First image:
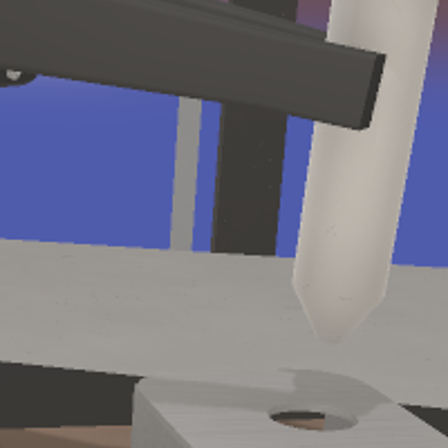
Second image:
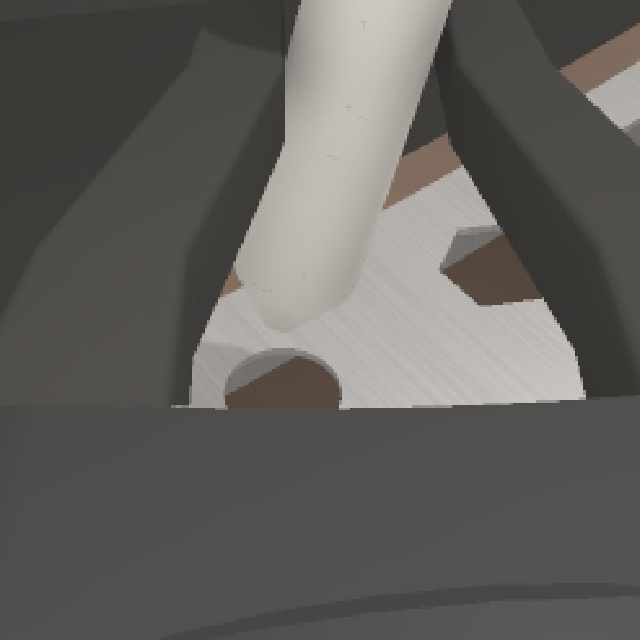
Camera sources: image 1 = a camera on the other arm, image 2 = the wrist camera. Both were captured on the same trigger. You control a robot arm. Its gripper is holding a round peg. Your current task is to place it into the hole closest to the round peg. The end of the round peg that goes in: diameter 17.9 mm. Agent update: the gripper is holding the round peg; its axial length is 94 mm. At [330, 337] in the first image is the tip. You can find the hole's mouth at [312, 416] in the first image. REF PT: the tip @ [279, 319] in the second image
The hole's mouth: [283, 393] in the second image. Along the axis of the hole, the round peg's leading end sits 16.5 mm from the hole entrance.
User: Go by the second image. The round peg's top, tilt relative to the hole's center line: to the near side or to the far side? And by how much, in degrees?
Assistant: Far side, 5 degrees
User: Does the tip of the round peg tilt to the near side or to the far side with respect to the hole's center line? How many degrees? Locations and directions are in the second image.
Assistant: Near side, 5 degrees
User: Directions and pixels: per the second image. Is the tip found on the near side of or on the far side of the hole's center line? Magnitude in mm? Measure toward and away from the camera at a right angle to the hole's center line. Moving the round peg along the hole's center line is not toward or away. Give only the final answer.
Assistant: Far side, 2 mm
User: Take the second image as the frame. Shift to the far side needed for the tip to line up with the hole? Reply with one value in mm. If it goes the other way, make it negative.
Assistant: -2
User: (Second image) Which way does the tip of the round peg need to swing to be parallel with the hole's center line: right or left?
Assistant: Right
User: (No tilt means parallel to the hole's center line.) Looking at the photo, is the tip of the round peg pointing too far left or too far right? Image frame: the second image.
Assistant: It's pointing too far left.
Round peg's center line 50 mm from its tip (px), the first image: [371, 85]
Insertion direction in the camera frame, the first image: [-0.06, 0.95, 0.32]
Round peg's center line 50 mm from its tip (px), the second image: [362, 45]
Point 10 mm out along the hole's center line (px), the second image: [283, 355]
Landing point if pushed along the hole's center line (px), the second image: [279, 383]
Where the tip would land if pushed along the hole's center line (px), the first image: [322, 417]
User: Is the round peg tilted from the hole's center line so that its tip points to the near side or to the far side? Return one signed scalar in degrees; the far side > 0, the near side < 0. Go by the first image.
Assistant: 13
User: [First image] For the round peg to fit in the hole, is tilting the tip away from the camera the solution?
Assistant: No
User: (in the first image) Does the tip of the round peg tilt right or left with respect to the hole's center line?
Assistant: Left
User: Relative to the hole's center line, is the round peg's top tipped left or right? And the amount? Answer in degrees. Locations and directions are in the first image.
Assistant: Right, 3 degrees
